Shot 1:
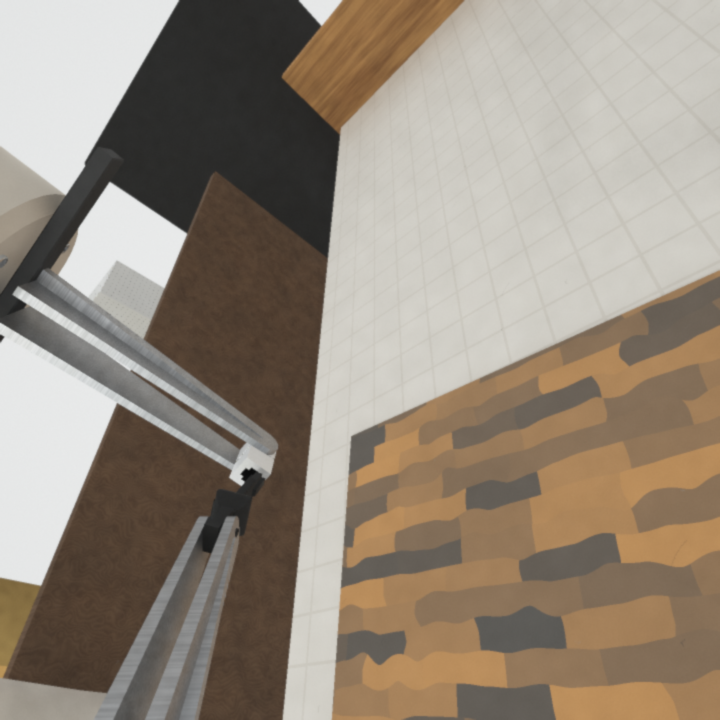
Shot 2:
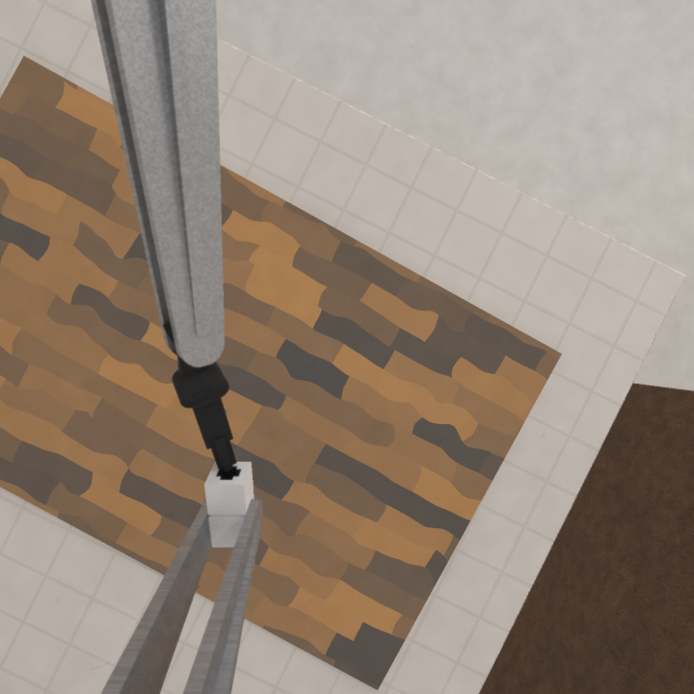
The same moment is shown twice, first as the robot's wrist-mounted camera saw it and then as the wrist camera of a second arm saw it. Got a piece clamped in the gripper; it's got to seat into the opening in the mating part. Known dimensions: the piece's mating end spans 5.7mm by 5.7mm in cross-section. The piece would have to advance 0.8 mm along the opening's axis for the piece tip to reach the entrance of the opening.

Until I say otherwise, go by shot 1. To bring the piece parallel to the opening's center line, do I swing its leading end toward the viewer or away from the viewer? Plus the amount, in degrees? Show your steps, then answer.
Leading end at [257, 479]
50 mm back along its center line: [209, 537]
If it were straight, that would be at [230, 571]
The difference has a component of 24.2 px toward the viewer
At about 2.85 px/mm, that's 24.2 / 2.85 = 8.5 mm
Its tail end leans asin(8.5 / 50) = 10° that way, so its leading end points away from the viewer
Answer: 10° toward
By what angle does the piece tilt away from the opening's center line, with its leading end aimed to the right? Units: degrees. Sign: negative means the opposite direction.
10
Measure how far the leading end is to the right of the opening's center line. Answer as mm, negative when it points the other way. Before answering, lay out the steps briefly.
Leading end at [257, 479], opening at [249, 475]
Gap along the axis ≈ 0.8 mm
Pushed straight in, it lands at [258, 478]
Its miss has a component of 8.6 px to the right
Scale that way ≈ 2.56 px/mm
Offset = 8.6 / 2.56 = 3.4 mm
Answer: 3.4
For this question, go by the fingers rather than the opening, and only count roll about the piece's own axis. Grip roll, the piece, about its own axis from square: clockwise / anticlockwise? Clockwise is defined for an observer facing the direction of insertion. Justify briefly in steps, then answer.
Across its leading end, its midline runs from [250, 477] to [264, 481]
Square in the fingers, that would run from [250, 479] to [265, 479]
So it's rolled about 12° clockwise
Answer: Clockwise
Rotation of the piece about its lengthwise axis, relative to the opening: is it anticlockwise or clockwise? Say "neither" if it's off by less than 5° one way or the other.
Anticlockwise
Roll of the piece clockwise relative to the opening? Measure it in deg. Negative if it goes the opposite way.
-28
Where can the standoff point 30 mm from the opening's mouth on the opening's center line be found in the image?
[234, 524]
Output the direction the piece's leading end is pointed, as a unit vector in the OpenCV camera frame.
[0.07, -0.09, 0.99]
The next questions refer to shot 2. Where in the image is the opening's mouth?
[228, 472]
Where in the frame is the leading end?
[226, 464]
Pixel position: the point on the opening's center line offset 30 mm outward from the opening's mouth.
[219, 382]
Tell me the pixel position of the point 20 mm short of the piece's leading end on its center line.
[210, 415]
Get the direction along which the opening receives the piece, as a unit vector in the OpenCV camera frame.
[0.00, 0.94, 0.34]
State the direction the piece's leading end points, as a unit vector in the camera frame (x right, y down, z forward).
[0.09, 0.84, 0.54]
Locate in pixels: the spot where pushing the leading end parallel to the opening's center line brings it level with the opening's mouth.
[227, 466]
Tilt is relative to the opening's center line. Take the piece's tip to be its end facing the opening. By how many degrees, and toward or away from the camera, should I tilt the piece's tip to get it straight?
11 degrees, toward the camera.
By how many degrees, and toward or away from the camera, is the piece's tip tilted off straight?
11 degrees, away from the camera.
